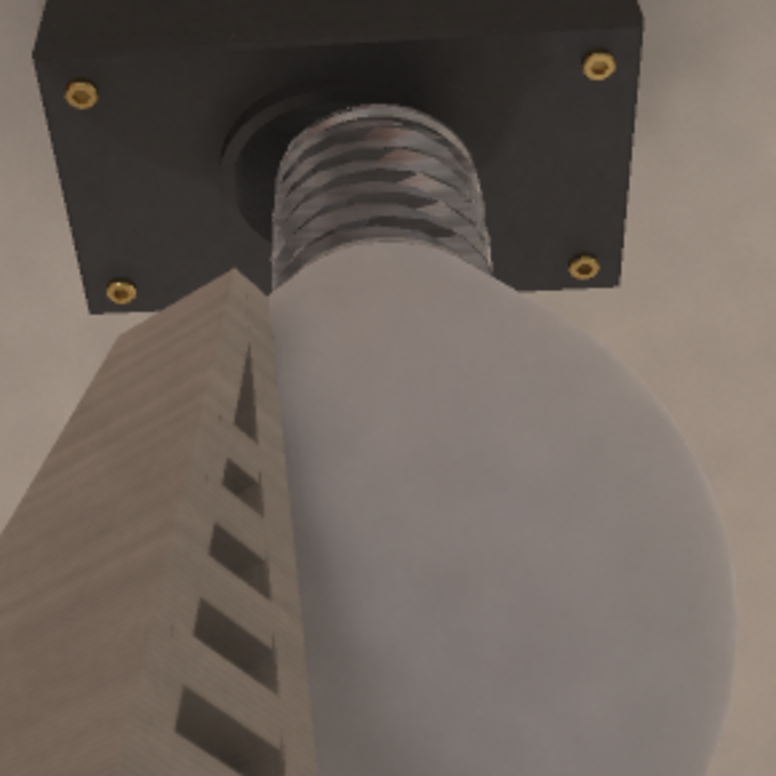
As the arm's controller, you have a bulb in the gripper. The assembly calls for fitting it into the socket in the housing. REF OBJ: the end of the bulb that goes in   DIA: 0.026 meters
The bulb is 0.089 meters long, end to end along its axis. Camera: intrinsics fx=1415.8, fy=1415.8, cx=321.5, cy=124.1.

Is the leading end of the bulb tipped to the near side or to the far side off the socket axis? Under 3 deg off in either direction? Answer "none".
none
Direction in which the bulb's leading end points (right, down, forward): [-0.01, -0.60, 0.80]
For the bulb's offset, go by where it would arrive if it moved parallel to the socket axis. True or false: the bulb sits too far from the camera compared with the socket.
False
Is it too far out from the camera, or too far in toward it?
Too far in toward the camera, 3.4 mm.
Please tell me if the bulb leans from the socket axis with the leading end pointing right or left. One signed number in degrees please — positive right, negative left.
0
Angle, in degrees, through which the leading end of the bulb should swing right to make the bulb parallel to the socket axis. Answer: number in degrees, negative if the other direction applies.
0
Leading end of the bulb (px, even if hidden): (375, 180)
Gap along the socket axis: 0.39 cm
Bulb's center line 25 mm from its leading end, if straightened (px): (385, 322)
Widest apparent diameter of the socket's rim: 203 px
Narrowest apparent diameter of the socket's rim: 156 px
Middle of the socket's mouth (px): (334, 184)
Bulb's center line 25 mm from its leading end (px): (385, 322)
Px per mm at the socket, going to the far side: 5.9
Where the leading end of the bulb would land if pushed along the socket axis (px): (374, 161)
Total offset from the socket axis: 0.63 cm
